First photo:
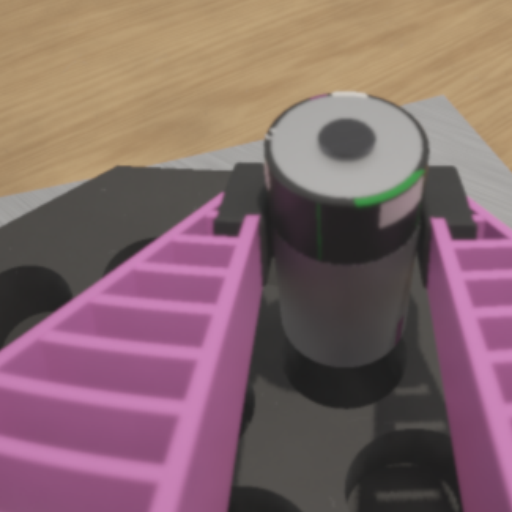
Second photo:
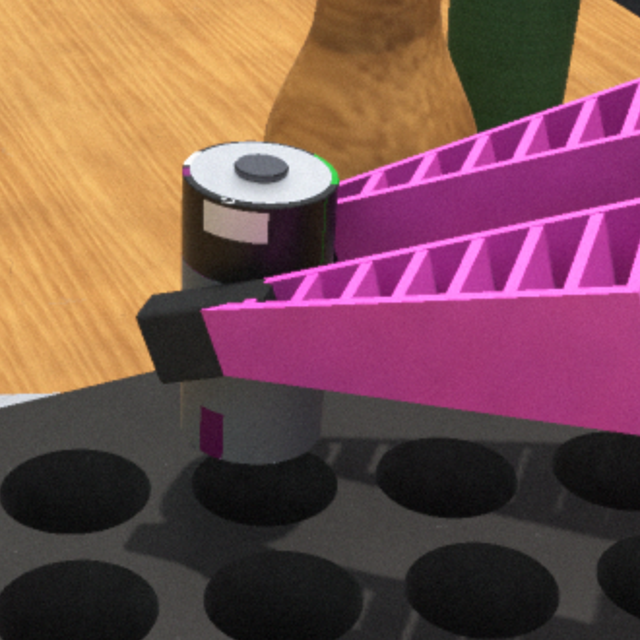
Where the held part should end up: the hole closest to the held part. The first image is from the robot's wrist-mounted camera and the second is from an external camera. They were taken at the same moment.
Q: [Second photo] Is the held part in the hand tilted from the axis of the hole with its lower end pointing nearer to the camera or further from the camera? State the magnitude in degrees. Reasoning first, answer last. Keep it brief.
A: If it were straight, the held part would be seen about 57° from end-on
It's seen about 57° from end-on
Its top leans 57 - 57 = 0°
Answer: 0 deg

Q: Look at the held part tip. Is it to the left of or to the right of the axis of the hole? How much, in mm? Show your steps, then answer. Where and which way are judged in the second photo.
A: Lower end at (251, 426), hole at (264, 483)
Gap along the axis ≈ 12.2 mm
Pushed straight in, it lands at (250, 480)
Its miss has a component of 14.1 px to the left
Scale that way ≈ 5.29 px/mm
Offset = 14.1 / 5.29 = 2.7 mm
Answer: left, 2.7 mm

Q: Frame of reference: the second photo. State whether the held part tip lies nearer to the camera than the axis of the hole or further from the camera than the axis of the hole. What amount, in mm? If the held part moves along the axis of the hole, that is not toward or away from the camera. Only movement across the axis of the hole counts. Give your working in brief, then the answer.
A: The second photo: lower end at (251, 426), hole at (264, 483)
The first photo: lower end at (343, 314), hole at (344, 354)
Let g be the gap along the axis, d the offset away from the second photo's camera, and s the offset to the right in the second photo
s ≈ -2.7 mm
In the second photo it looks 10.5 mm out along the axis: 0.82 g + 0.57 d = 10.5
In the first photo it looks -0.1 mm across the axis (right is positive): 0.95 d + 0.3 s = -0.1
Solving: g = 12.3 mm, d = 0.7 mm
Answer: further, 0.7 mm

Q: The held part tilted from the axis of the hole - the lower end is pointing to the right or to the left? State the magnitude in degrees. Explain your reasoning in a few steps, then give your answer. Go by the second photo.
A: Lower end at (251, 426)
50 mm back along its center line: (261, 171)
If it were straight, that would be at (252, 170)
The difference has a component of 9.0 px to the right
At about 6.07 px/mm, that's 9.0 / 6.07 = 1.5 mm
Its top leans asin(1.5 / 50) = 2° that way, so its lower end points to the left
Answer: left, 2 deg
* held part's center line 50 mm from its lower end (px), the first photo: (346, 142)
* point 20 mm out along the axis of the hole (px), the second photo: (265, 392)
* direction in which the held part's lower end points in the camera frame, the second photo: [-0.10, 0.77, 0.63]
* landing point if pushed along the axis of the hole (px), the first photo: (343, 344)
